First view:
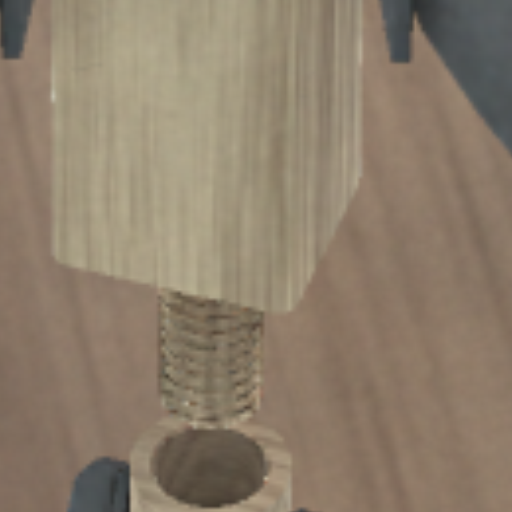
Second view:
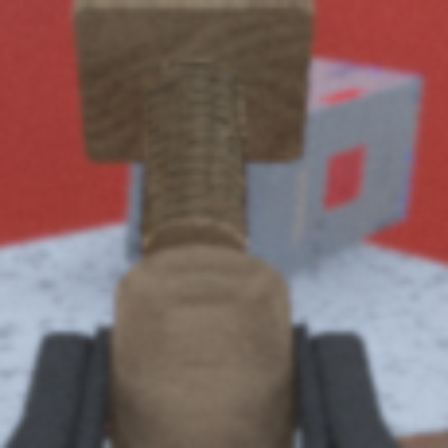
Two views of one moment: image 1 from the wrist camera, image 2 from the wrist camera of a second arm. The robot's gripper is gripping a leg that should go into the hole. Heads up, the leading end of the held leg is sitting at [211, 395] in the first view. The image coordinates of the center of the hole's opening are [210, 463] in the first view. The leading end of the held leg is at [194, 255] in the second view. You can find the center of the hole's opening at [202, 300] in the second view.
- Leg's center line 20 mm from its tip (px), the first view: [211, 216]
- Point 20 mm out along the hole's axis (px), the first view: [213, 285]
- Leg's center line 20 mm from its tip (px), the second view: [193, 89]
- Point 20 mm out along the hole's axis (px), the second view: [201, 128]
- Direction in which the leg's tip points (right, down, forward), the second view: [0.02, 0.80, -0.60]
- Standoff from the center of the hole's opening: 0.63 cm
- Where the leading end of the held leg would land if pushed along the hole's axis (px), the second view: [194, 312]
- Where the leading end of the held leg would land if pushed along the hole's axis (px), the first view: [210, 449]

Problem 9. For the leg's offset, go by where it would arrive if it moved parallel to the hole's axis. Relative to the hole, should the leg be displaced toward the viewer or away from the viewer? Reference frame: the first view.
Toward the viewer

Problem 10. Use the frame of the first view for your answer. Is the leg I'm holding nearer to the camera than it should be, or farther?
It's farther than it should be.

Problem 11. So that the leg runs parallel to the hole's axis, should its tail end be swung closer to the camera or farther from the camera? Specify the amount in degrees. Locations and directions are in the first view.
1° farther
